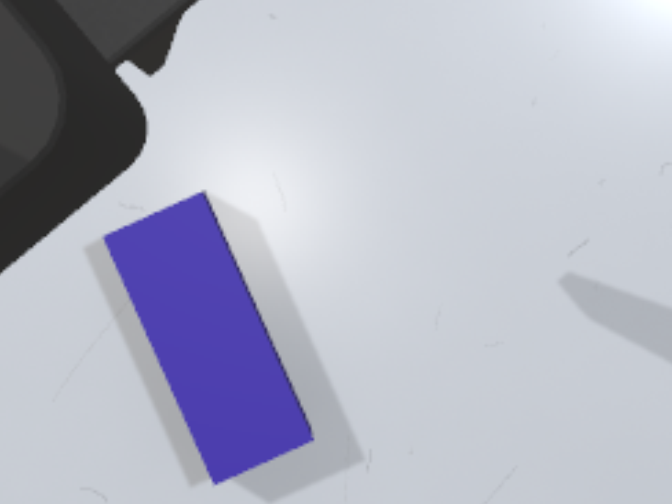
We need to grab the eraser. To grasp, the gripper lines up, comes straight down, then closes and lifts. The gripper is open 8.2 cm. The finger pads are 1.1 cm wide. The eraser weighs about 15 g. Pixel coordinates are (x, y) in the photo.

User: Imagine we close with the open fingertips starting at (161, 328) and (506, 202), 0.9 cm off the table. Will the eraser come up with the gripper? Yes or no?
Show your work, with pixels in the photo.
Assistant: Way in: a finger hits the eraser at (157, 352).
Answer: No
